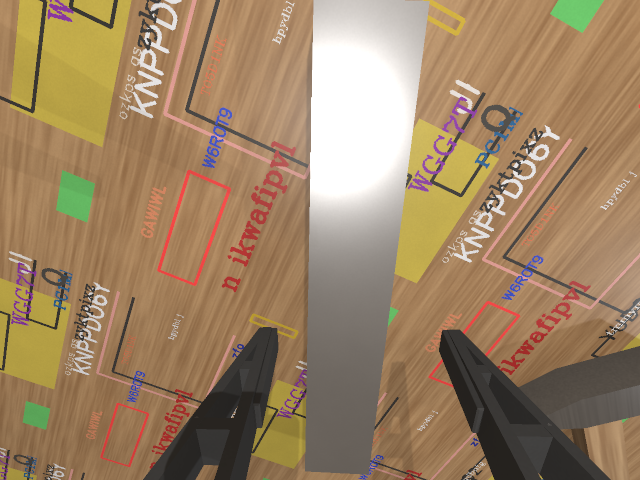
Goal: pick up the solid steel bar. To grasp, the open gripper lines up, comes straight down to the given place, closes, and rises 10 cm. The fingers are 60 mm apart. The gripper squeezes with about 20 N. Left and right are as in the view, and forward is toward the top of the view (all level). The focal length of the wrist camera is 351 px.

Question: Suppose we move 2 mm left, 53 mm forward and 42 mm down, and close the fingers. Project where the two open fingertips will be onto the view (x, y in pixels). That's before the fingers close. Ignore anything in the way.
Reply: (281, 173) and (424, 172)

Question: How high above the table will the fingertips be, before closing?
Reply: 12 mm

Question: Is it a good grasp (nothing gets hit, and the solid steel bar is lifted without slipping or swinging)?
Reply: No.

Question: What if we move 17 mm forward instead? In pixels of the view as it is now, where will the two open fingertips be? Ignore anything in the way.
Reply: (275, 299) and (446, 301)

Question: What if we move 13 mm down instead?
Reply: (282, 316) and (430, 318)
